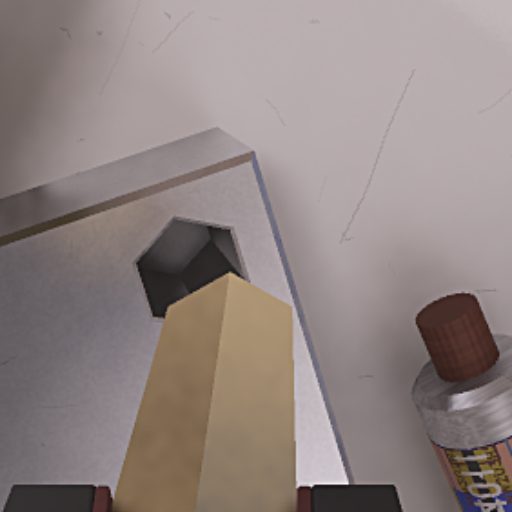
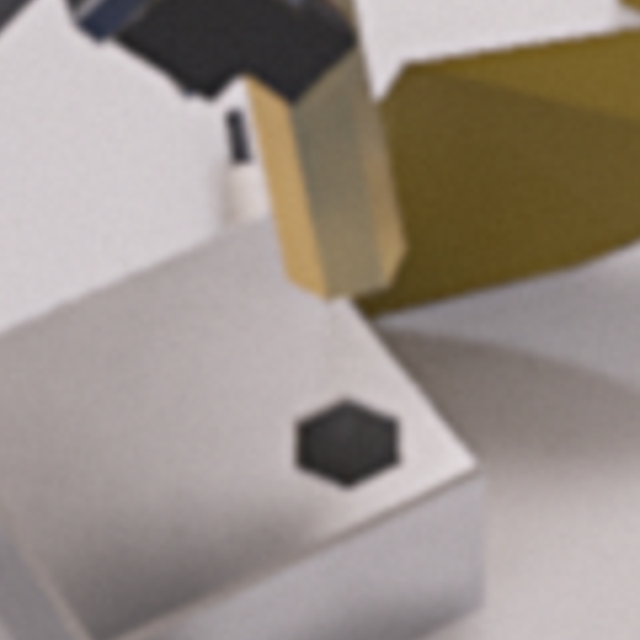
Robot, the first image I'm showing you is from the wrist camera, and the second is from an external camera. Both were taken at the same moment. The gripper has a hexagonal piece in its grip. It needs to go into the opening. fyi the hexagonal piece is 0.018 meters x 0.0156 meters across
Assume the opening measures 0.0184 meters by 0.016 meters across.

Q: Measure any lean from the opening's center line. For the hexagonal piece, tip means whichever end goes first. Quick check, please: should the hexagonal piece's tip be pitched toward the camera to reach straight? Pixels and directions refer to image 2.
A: No
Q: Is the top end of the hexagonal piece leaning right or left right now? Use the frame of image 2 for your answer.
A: Left
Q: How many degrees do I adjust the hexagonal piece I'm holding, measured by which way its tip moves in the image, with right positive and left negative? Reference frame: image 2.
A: -7°
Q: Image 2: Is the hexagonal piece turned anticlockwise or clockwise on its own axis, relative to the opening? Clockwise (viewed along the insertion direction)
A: clockwise
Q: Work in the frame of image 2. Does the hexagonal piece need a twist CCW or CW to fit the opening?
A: It needs a 16° twist CCW.
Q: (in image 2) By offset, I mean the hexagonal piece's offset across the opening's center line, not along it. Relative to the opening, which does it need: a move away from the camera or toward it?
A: toward
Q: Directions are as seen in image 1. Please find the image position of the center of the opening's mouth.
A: (192, 273)
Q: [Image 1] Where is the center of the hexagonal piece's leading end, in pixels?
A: (230, 339)
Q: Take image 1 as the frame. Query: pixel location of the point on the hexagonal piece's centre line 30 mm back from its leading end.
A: (216, 455)
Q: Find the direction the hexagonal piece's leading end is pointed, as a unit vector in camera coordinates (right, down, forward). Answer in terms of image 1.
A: [0.00, -0.15, 0.99]
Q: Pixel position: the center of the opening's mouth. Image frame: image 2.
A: (348, 441)
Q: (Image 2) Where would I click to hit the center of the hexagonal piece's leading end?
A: (346, 267)
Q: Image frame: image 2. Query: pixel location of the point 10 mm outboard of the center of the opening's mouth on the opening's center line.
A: (346, 400)
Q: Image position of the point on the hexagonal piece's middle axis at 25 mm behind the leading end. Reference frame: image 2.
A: (318, 129)
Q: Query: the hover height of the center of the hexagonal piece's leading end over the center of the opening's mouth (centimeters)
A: 3.9 cm
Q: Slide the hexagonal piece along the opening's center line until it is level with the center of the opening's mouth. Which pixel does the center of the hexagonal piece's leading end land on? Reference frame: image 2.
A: (353, 435)
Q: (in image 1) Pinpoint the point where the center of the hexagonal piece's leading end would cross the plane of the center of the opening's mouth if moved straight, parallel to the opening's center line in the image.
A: (185, 267)
